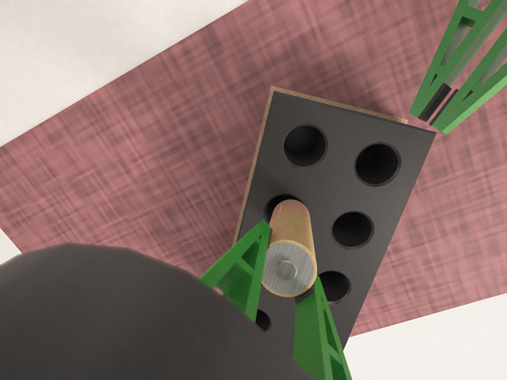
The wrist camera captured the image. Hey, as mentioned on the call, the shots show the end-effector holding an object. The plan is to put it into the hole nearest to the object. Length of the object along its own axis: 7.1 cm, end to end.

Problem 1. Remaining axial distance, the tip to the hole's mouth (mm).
3 mm

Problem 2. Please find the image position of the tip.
[290, 217]

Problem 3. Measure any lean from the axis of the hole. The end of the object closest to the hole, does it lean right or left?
It leans right.

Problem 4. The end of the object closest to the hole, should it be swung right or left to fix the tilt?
It should be swung left.

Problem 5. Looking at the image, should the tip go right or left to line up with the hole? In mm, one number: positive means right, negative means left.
-3

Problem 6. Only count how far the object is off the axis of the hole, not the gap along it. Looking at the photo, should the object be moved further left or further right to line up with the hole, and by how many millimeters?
Further left, 3 mm

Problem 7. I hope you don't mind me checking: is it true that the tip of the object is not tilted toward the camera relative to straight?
Yes

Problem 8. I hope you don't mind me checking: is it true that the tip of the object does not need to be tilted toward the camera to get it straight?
No

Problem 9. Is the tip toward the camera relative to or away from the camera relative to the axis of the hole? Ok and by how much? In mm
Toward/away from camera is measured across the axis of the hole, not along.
Away, 1 mm

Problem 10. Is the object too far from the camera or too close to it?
Too far from the camera, by 1 mm.

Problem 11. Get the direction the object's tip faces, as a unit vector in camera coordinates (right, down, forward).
[0.14, -0.17, 0.98]

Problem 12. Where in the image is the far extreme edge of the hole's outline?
[286, 231]

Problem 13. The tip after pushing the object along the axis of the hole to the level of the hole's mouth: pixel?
[290, 215]

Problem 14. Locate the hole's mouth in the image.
[284, 214]

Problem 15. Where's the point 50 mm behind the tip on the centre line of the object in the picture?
[288, 249]
